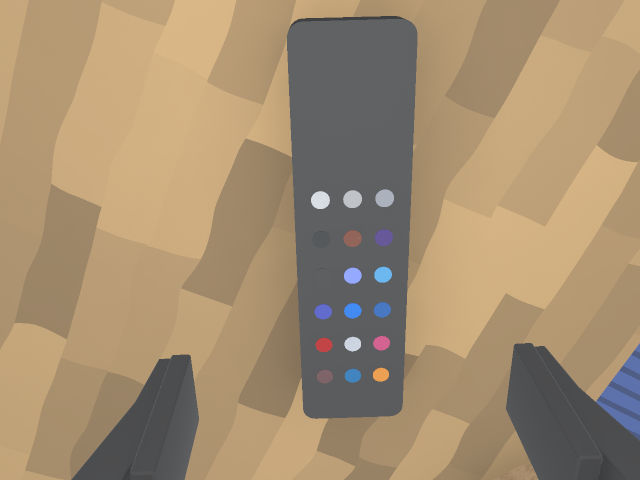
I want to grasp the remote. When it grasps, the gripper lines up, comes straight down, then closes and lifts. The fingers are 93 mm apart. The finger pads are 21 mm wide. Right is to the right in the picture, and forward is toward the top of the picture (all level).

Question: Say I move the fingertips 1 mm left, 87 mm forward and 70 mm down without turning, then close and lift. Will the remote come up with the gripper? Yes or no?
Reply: Yes

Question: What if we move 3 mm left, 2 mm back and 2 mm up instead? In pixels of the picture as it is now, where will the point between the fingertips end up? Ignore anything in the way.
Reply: (343, 393)

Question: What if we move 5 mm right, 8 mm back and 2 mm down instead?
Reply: (366, 400)

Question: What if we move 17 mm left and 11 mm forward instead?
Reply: (293, 353)

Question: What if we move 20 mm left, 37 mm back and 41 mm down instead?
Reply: (290, 395)

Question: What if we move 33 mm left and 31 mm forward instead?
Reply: (234, 292)

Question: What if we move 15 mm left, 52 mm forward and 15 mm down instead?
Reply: (301, 198)

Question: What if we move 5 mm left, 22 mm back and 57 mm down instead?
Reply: (328, 338)
